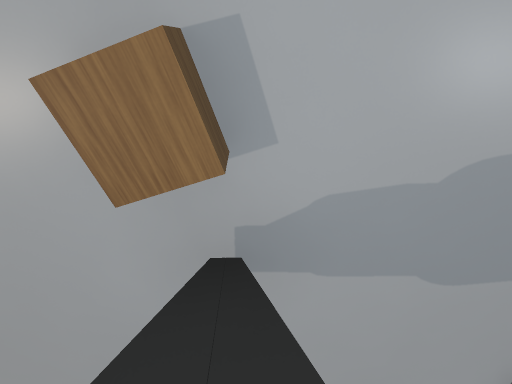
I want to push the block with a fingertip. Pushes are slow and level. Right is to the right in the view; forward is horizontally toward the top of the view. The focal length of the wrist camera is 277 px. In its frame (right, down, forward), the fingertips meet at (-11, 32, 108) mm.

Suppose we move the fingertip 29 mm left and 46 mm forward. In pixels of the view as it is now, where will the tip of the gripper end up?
(125, 166)

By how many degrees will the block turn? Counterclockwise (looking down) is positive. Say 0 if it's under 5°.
-27

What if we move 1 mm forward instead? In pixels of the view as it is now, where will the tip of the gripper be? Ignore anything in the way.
(227, 270)

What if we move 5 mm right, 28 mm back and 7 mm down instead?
(242, 306)

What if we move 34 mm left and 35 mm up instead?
(97, 366)
